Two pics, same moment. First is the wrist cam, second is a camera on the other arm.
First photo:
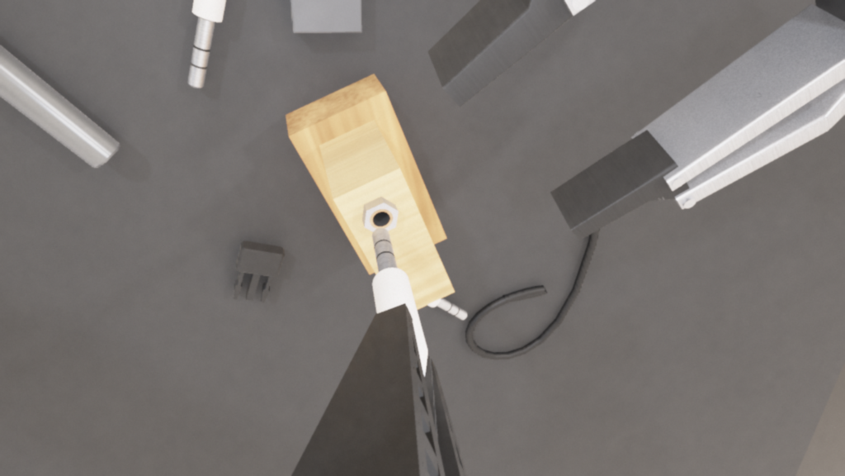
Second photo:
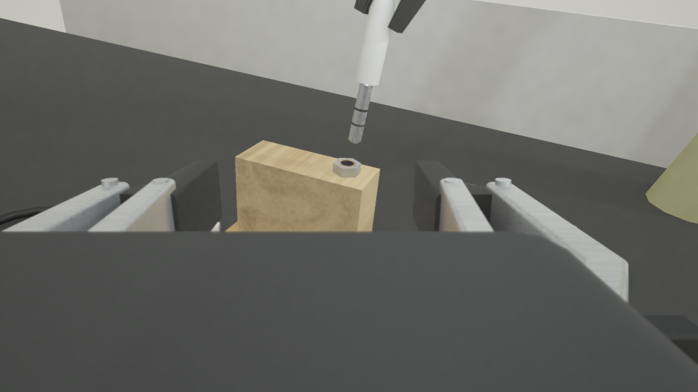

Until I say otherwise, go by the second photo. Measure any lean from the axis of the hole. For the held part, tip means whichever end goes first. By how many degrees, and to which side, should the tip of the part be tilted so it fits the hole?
6° to the right

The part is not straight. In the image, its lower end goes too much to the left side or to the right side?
left

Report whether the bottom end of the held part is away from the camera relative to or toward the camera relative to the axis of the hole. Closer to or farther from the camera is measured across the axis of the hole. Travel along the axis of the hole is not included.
Away

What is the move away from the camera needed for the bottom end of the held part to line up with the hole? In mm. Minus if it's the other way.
-1.5

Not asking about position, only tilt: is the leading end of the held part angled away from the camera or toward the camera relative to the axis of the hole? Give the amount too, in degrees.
2° toward

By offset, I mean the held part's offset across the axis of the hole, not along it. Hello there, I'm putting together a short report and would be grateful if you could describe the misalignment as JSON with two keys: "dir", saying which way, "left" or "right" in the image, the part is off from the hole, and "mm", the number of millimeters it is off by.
{"dir": "right", "mm": 2.4}

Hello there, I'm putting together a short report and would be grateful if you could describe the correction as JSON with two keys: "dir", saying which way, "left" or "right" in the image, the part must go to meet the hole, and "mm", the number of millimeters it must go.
{"dir": "left", "mm": 2.4}
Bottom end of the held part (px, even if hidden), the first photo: (380, 234)
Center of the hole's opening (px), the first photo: (381, 219)
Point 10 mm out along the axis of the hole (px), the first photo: (387, 233)
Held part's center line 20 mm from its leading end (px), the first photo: (386, 264)
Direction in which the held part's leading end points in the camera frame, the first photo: [-0.18, -0.51, 0.84]
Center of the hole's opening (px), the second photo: (347, 163)
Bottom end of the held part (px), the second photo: (354, 141)
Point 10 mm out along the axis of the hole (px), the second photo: (349, 144)
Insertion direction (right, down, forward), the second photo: [-0.09, 0.87, 0.48]
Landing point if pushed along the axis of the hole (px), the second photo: (352, 162)
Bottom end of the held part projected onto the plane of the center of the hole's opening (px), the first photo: (374, 218)

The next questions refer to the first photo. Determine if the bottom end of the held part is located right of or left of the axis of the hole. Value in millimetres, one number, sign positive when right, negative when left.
-2.3

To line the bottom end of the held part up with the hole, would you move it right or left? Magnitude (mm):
2.3 mm right
